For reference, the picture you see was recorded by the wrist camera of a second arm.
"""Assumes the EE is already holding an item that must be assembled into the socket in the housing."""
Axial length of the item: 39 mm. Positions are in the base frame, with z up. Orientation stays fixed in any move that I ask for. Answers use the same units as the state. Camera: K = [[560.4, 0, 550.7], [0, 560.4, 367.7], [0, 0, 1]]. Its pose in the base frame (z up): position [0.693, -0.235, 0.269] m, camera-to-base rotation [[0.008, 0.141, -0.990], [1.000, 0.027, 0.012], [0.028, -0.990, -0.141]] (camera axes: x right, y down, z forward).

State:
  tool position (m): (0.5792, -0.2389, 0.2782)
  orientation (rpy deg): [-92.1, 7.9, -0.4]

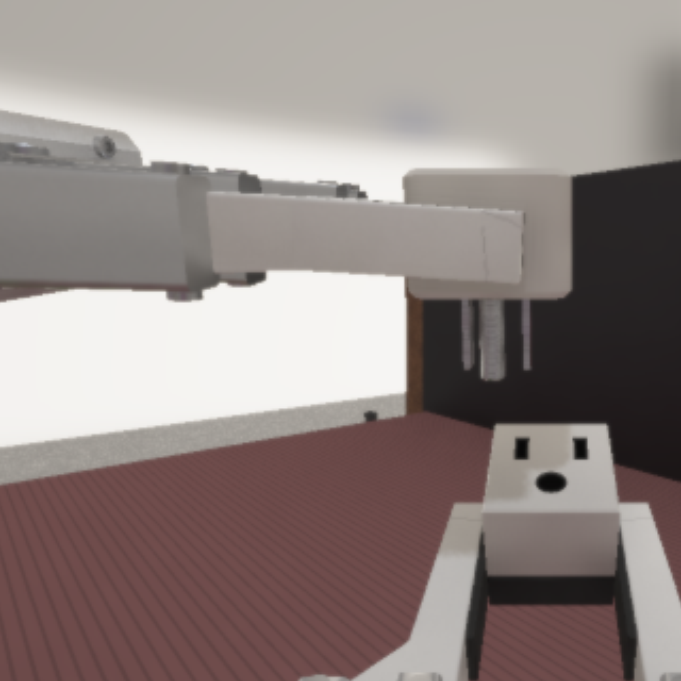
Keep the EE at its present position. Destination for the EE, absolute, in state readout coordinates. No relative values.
(0.5792, -0.2389, 0.2782)
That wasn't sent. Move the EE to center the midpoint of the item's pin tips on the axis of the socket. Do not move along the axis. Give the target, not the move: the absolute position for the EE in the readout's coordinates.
(0.5885, -0.2274, 0.2749)
